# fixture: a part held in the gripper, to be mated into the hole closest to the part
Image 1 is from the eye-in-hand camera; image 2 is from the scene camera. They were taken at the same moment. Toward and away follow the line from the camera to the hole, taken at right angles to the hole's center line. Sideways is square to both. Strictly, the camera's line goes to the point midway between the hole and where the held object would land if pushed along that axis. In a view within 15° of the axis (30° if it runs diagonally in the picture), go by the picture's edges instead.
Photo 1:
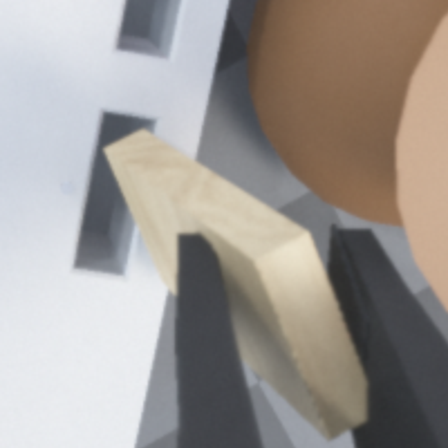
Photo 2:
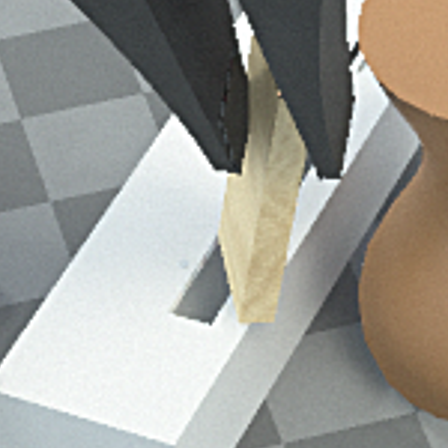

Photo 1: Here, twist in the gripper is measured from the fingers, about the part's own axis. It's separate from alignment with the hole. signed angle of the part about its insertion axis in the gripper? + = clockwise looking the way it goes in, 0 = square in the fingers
-22.3°
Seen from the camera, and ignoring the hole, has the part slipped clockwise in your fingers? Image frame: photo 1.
No
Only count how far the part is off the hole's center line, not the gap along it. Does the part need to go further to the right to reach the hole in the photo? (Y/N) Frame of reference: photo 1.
N
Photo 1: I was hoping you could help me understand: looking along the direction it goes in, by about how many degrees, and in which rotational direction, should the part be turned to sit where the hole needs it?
34.3° clockwise
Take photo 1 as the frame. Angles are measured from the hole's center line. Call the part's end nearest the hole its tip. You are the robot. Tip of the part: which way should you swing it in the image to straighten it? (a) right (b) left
a
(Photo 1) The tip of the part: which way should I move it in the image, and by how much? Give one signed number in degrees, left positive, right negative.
-9.0°
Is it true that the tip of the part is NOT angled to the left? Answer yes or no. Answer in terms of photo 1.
no
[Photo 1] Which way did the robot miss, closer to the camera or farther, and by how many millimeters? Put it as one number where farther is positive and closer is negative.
+3.9 mm
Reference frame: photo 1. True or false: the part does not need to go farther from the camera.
True
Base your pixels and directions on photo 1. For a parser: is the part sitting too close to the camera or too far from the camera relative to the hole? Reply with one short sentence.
It is too far from the camera.
